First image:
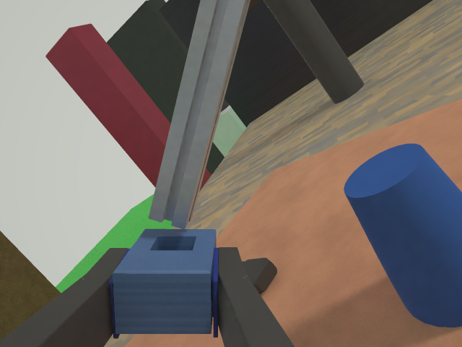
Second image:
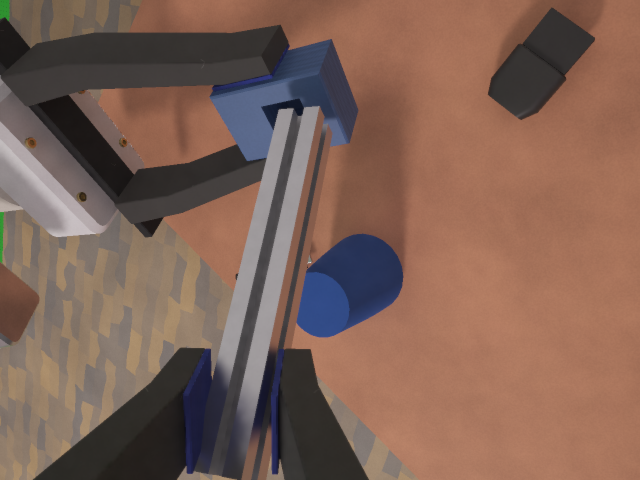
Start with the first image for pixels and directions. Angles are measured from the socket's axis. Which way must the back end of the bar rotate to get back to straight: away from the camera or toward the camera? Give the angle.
Away from the camera, 7°
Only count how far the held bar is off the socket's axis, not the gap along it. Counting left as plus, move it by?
-0.9 mm
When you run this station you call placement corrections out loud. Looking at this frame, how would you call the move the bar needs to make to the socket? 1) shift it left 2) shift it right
2
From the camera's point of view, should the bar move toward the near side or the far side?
Toward the near side.
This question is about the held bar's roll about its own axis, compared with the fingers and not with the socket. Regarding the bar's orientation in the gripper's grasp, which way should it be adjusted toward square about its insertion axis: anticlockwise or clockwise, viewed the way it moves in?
Clockwise
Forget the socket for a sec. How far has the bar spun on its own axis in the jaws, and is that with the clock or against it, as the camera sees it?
19 degrees against the clock
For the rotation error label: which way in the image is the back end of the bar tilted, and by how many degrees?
Right, 15°
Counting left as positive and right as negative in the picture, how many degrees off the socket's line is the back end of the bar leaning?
-15°
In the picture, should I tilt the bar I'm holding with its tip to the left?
No
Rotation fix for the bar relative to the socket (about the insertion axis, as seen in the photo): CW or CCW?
CCW
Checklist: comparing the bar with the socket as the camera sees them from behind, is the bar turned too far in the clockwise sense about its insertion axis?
Yes
